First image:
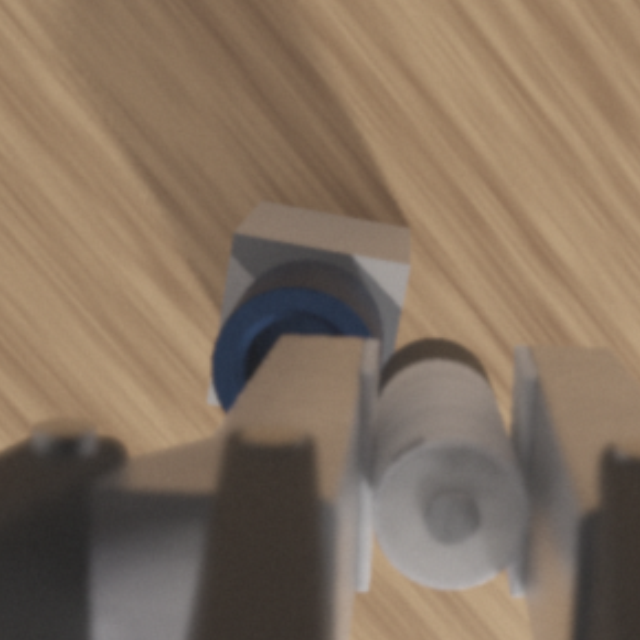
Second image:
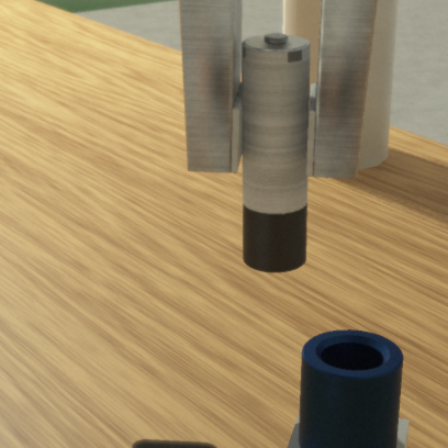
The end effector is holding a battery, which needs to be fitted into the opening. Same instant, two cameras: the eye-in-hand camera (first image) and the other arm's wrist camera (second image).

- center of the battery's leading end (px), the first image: (433, 393)
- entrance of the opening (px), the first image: (295, 371)
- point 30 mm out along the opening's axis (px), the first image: (276, 427)
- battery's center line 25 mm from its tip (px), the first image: (441, 445)
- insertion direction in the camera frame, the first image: [-0.01, -0.26, 0.97]
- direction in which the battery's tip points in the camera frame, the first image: [-0.03, -0.23, 0.97]
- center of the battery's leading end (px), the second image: (274, 260)
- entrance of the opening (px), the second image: (352, 352)
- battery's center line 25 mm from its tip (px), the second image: (275, 155)
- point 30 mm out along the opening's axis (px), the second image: (359, 234)
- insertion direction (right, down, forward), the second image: [-0.01, 0.92, 0.39]
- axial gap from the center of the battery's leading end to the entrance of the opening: 24.4 mm
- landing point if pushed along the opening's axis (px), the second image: (272, 355)
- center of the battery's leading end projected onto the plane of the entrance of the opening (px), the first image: (430, 351)

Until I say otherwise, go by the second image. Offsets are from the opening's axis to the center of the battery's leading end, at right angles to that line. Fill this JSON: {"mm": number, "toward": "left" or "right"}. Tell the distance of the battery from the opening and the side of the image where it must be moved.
{"mm": 18.8, "toward": "right"}

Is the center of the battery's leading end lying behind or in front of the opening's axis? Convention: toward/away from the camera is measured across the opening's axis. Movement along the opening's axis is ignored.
in front

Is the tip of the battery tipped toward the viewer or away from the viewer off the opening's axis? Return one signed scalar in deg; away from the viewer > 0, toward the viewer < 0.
1.3

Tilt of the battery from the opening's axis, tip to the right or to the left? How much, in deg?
1.0° right

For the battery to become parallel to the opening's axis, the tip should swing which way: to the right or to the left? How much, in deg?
1.0° left

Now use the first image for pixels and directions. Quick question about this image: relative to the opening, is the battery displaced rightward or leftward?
It's displaced rightward.

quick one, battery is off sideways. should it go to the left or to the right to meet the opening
to the left
